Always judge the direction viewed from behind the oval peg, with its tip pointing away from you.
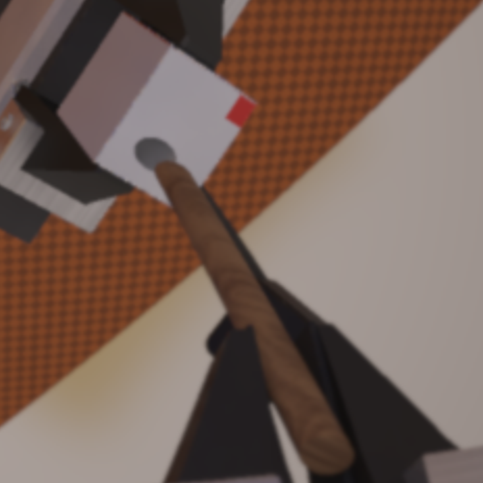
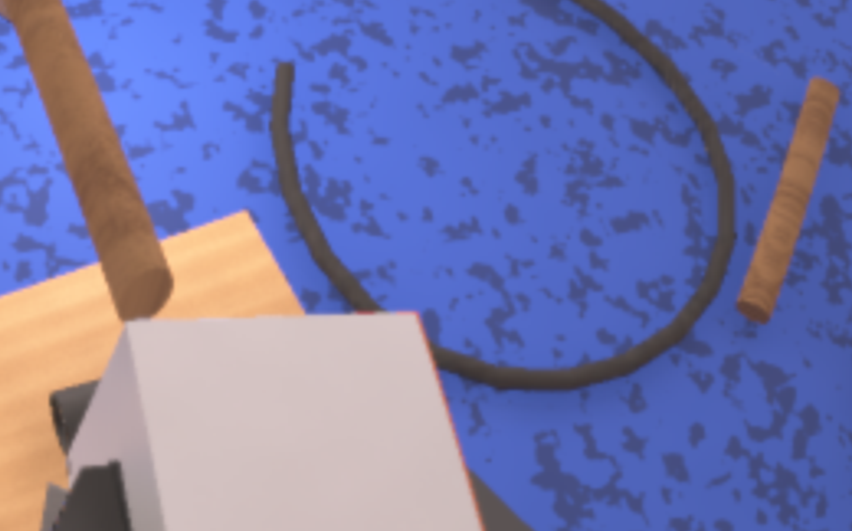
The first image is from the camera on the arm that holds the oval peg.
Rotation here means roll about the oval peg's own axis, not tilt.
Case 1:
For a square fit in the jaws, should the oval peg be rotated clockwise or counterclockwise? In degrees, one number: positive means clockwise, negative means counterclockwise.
-32
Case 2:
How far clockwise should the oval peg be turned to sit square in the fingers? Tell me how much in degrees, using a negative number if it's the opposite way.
-32
